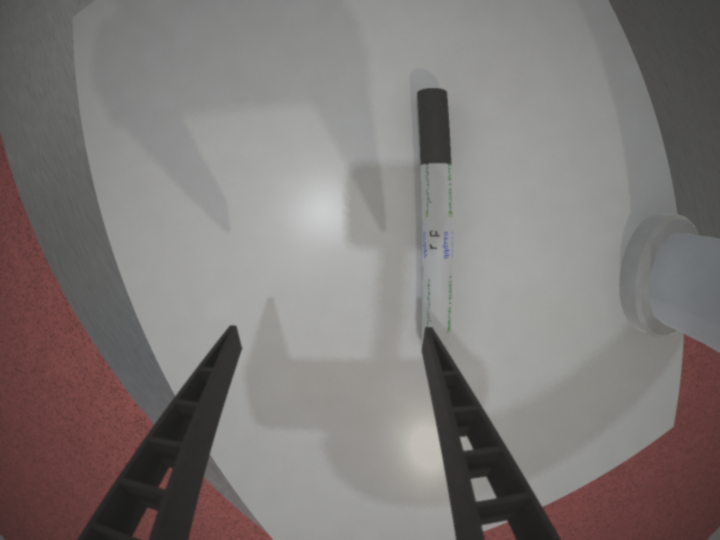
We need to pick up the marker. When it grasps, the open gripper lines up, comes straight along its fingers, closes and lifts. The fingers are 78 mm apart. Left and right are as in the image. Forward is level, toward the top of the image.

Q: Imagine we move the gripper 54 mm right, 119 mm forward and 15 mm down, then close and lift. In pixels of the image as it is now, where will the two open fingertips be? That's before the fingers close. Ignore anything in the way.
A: (365, 64) and (526, 80)

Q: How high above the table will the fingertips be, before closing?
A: 35 mm

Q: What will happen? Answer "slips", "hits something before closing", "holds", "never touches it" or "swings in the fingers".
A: never touches it
